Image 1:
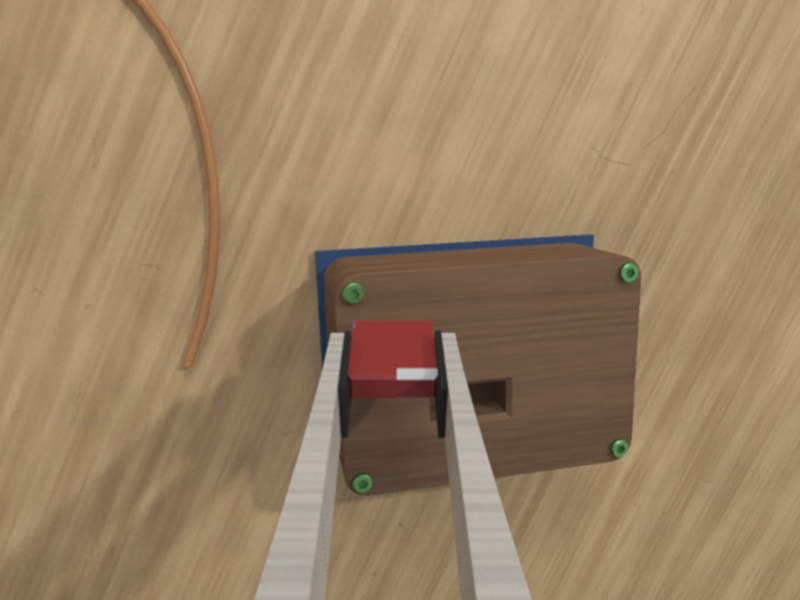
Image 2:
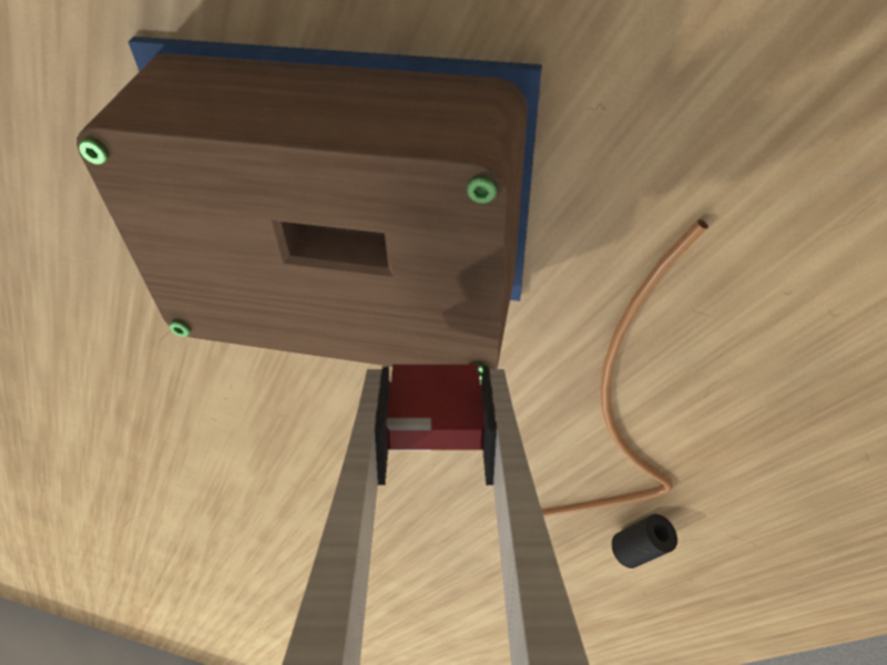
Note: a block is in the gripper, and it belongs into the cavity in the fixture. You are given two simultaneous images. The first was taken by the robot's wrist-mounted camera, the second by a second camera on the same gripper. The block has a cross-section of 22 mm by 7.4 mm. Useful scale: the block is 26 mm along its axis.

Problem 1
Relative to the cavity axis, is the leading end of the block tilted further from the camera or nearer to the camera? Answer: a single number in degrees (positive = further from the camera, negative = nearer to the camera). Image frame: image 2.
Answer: 21
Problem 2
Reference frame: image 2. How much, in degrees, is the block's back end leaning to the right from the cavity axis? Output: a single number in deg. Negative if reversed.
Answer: 6
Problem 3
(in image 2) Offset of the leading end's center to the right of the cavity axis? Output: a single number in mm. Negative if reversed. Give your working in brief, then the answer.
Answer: Leading end at (435, 374), cavity at (333, 248)
Gap along the axis ≈ 10.9 mm
Pushed straight in, it lands at (443, 342)
Its miss has a component of 134.3 px to the right
Scale that way ≈ 3.93 px/mm
Offset = 134.3 / 3.93 = 34.2 mm
=> 34.2
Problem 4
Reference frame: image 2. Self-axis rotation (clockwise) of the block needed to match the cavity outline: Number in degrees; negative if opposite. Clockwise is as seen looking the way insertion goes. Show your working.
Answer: Across its leading end, its midline runs from (396, 374) to (474, 374)
Matched to the cavity, that would run from (396, 374) to (474, 374)
So it's rolled about 0°
=> 0
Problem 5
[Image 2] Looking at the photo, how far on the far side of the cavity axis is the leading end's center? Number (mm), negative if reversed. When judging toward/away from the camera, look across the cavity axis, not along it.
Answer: 20.1
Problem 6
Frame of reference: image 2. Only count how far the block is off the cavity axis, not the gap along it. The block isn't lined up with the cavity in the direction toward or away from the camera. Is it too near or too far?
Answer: Too far
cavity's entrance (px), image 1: (469, 402)
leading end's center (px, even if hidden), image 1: (392, 329)
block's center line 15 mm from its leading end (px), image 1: (392, 361)
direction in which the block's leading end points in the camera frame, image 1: [0.00, -0.51, 0.86]
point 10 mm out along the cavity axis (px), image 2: (320, 277)
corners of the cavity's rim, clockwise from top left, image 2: (278, 225), (383, 237), (387, 272), (287, 259)
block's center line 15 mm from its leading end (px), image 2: (435, 409)
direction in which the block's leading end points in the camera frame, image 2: [0.00, -0.51, 0.86]
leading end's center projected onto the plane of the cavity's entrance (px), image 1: (385, 320)
